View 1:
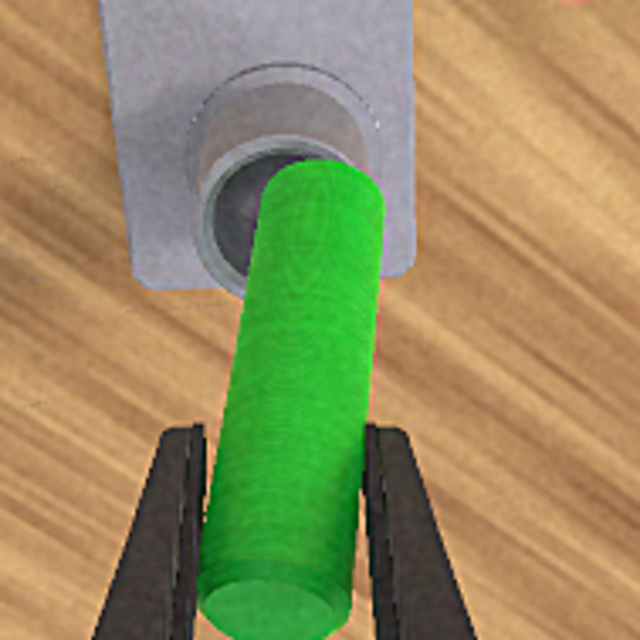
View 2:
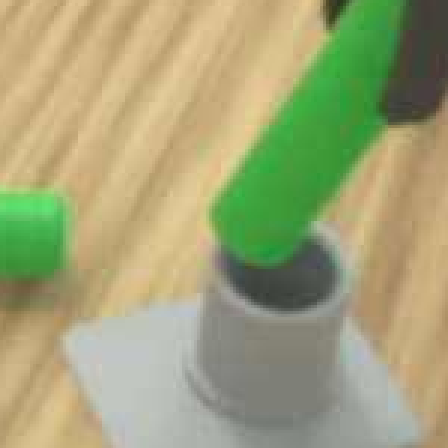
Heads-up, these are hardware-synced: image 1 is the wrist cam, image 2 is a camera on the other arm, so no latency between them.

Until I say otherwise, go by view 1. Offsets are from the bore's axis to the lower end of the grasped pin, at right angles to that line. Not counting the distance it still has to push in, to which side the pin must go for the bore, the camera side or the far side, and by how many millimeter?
To the far side, 4.1 mm.
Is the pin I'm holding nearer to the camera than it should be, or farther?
It's nearer than it should be.
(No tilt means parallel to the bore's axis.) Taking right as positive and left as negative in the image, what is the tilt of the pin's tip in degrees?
7°
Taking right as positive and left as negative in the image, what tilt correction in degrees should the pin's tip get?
-7°
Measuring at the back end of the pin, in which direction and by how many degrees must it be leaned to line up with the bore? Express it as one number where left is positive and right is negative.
-7°
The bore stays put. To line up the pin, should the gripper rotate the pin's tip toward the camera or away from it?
Rotate the tip 20° away from the camera.
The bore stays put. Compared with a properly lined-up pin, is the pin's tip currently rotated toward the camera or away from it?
The tip is rotated 20° toward the camera.
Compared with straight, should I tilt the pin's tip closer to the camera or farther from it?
Farther from the camera.
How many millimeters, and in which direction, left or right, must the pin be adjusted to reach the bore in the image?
4.6 mm, left
